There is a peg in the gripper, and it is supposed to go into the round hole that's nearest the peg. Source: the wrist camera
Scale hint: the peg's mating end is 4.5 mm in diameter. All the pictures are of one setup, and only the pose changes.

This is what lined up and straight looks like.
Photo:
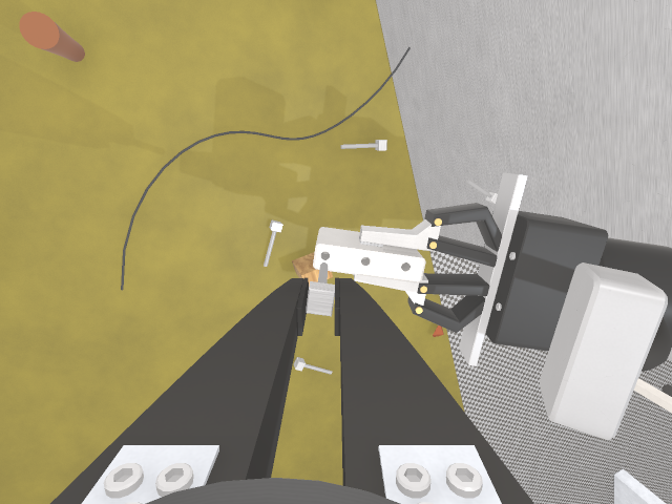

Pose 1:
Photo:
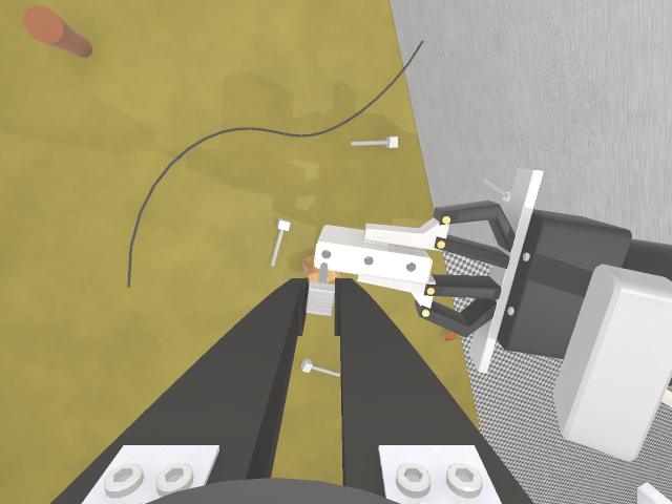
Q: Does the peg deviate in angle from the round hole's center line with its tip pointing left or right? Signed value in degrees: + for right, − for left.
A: -3
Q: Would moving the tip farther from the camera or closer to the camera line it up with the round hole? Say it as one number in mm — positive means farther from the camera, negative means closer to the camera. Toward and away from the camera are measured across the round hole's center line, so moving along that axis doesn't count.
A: -3.5

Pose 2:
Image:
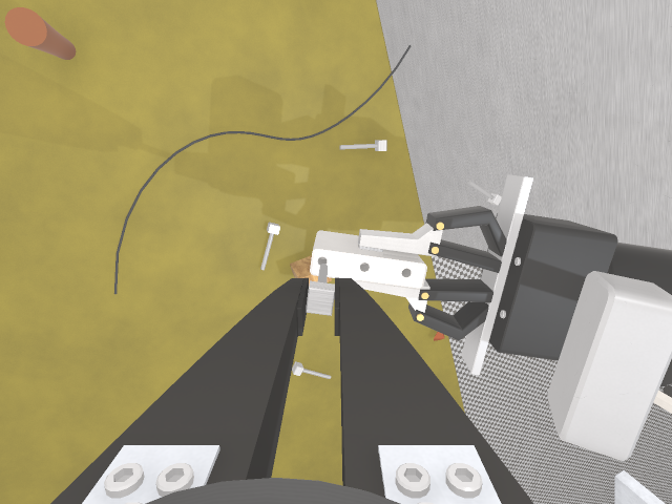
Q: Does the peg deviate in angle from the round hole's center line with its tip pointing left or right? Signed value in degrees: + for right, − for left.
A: 0
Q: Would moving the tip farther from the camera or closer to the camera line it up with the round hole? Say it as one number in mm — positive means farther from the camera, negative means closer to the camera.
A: 0.2
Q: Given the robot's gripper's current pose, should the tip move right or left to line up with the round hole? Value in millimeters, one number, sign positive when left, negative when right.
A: 1.1
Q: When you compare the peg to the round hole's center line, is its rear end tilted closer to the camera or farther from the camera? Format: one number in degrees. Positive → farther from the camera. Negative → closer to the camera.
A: -1

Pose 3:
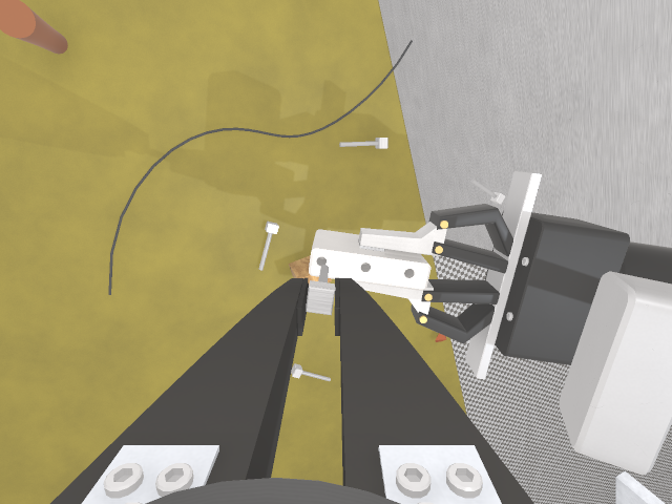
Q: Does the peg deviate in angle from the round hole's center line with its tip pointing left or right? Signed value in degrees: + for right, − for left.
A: 1
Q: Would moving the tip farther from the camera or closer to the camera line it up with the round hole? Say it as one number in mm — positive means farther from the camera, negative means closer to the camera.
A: -2.9
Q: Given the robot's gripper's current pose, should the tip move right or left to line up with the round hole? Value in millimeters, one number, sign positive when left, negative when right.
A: 2.2
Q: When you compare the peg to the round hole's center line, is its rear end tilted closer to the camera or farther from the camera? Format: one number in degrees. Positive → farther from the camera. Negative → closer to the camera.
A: -2

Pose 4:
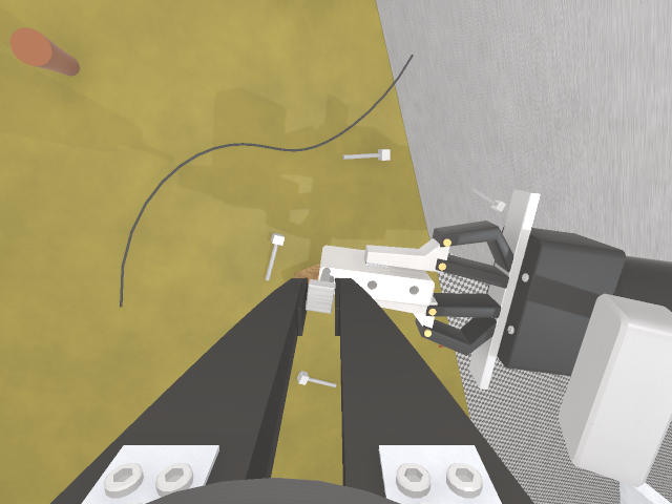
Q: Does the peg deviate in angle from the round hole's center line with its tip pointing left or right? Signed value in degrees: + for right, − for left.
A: 2
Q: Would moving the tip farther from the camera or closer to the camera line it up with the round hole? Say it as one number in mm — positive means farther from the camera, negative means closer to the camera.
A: 8.0
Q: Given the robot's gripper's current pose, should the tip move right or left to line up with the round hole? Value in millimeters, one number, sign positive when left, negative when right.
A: -2.2
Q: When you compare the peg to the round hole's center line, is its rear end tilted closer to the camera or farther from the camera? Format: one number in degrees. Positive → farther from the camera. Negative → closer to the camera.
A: -5

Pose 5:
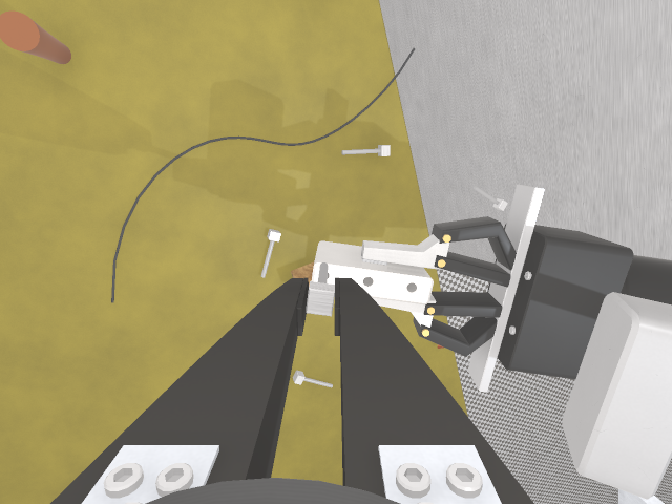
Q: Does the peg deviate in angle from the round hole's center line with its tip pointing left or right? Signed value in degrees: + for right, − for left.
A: 0
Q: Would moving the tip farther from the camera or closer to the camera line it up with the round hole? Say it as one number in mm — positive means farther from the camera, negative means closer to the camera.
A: 5.8
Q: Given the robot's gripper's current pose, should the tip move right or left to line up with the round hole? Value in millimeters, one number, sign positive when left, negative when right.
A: -0.7
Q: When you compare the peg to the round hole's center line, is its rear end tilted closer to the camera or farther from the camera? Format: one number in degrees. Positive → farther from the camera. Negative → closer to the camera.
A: 0

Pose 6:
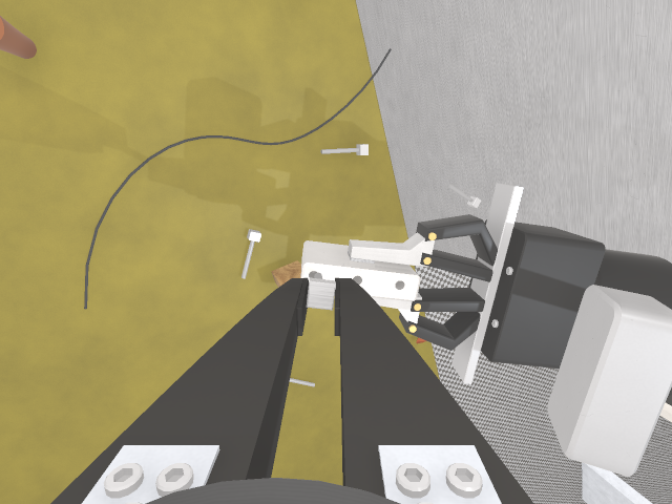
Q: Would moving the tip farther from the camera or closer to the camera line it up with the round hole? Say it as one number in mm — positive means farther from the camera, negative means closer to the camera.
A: 0.1
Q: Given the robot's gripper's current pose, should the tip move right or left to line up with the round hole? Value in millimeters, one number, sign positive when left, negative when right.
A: 2.5
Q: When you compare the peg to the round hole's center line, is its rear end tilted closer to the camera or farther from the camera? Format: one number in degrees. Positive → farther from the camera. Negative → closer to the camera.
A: -10

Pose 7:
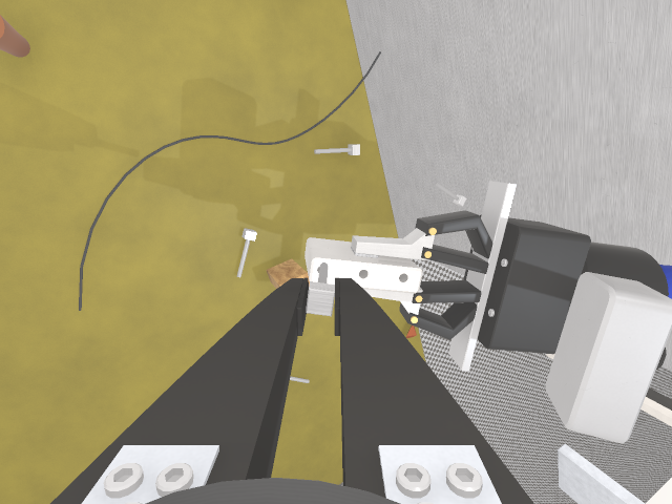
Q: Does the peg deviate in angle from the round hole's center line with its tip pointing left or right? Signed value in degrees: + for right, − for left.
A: 7
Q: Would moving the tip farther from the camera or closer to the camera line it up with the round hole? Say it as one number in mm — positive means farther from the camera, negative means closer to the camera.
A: 5.3
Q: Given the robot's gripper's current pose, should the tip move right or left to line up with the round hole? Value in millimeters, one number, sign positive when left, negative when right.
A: 1.7
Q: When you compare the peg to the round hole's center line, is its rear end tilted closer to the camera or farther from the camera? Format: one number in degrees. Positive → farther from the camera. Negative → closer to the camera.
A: -2
